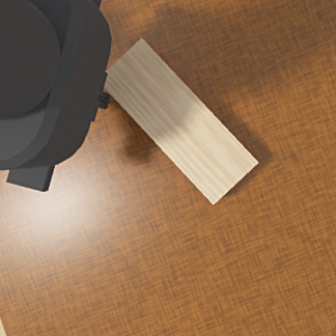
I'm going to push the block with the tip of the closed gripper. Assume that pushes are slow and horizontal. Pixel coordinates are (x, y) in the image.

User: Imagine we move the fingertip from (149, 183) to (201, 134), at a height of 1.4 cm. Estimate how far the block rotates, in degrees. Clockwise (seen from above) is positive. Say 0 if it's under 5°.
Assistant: -28
